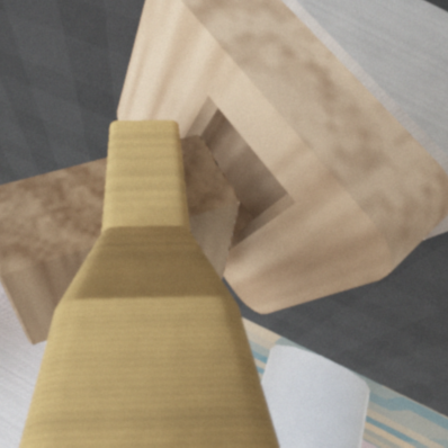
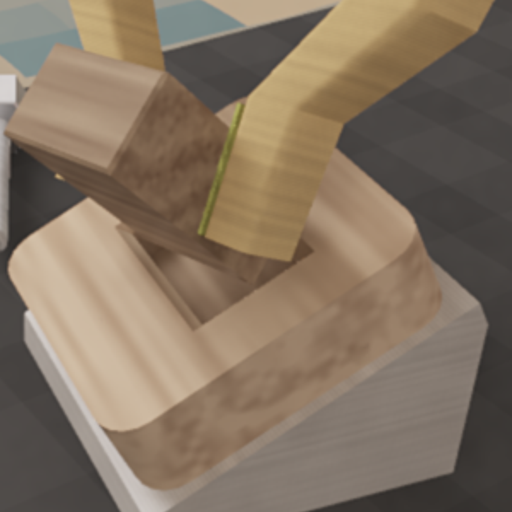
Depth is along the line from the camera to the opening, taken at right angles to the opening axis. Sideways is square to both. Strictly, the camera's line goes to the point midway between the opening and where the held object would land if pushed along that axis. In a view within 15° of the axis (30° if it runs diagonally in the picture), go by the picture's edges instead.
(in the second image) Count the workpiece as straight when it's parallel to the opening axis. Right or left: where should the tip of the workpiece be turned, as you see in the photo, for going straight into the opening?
left

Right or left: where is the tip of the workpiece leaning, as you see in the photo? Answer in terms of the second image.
right

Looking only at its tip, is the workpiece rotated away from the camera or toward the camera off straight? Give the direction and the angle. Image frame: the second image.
Away from the camera, 8°

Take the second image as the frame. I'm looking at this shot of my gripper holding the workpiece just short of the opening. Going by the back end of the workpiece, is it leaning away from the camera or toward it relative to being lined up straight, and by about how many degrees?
Toward the camera, 8°

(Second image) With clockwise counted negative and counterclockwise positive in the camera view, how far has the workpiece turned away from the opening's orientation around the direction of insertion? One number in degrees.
+20°

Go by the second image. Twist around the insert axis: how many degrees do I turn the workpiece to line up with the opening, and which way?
20°, clockwise

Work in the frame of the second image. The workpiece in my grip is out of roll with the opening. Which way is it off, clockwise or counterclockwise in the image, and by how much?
Counterclockwise, by 20°.

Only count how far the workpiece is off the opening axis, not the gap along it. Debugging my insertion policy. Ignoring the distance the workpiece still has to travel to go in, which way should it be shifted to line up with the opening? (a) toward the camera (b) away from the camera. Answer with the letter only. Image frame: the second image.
b

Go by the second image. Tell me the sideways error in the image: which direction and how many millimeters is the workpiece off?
Right, 4 mm
